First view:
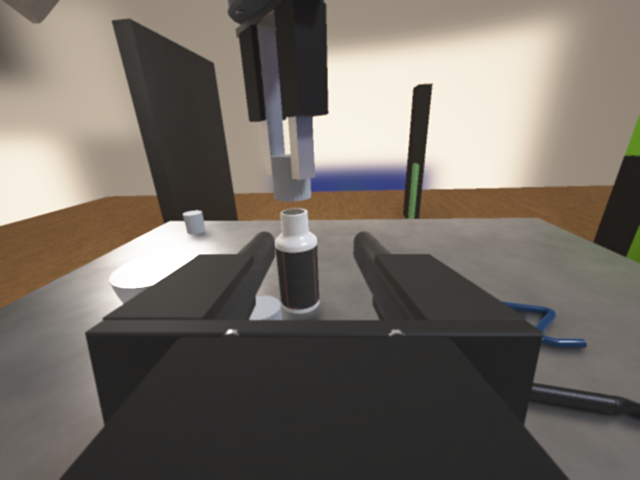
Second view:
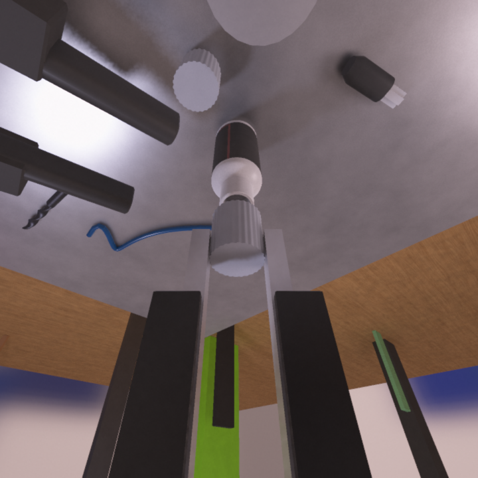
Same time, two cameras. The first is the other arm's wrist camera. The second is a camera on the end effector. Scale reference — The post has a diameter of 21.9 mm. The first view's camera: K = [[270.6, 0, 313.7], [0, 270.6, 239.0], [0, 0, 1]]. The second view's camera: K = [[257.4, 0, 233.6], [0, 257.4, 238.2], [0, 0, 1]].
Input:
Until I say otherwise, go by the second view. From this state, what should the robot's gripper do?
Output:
It's lined up and straight, so push it straight on.
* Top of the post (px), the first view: (293, 211)
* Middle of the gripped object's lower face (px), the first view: (292, 197)
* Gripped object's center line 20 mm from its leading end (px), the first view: (290, 171)
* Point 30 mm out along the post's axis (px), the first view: (291, 174)
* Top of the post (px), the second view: (236, 205)
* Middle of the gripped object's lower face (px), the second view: (236, 218)
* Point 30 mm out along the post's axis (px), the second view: (237, 241)
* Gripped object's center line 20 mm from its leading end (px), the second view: (236, 243)
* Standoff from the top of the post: 12 mm
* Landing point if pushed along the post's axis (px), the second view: (236, 205)
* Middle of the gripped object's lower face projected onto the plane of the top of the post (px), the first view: (293, 211)
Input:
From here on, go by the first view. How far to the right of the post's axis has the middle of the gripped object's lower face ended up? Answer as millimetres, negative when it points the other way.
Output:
0
